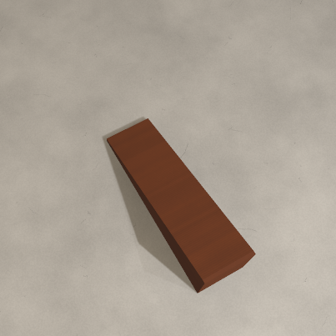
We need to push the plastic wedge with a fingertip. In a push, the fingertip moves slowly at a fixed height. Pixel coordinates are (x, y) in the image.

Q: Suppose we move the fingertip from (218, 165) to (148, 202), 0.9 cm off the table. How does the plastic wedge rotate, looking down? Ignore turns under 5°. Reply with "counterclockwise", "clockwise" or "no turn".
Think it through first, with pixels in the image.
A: In the image, it goes mostly left.
The center of mass is at (185, 215).
The push's line passes above the center of mass.
Pushing left, above the center of mass, turns it counterclockwise.
Answer: counterclockwise
